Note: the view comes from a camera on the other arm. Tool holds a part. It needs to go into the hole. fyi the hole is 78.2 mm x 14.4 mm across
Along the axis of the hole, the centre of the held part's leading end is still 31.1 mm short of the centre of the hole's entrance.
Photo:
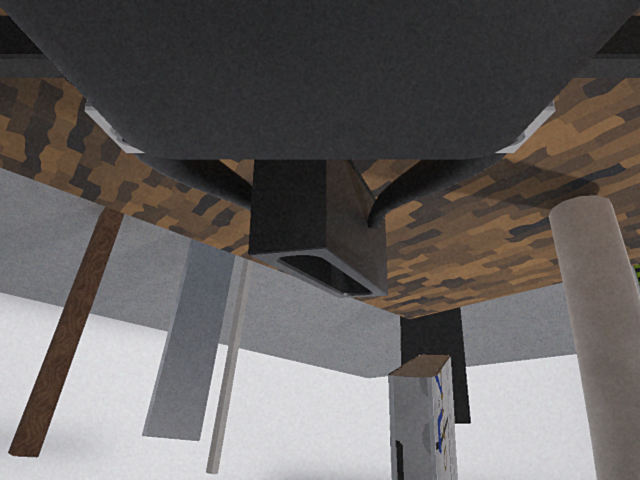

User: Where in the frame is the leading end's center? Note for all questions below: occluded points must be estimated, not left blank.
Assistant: [425, 363]

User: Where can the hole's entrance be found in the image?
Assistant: [333, 280]

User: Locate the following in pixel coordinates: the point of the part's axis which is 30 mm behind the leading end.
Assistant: [430, 456]

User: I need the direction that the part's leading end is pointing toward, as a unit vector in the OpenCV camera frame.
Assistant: [0.00, -0.98, 0.20]

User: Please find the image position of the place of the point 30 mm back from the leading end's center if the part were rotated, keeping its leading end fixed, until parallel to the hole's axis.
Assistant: [431, 458]

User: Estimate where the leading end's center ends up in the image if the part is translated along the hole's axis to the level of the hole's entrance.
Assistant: [420, 276]

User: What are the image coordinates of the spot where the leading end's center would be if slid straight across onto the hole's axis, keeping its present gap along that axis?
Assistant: [333, 362]

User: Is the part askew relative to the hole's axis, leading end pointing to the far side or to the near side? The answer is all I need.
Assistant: near side

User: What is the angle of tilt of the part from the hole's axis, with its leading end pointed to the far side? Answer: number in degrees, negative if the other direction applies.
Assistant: -5.5

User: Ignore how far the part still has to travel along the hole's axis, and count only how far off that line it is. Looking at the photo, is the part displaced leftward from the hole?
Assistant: No

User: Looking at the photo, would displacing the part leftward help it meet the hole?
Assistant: Yes

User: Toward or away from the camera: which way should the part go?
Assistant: Away from the camera
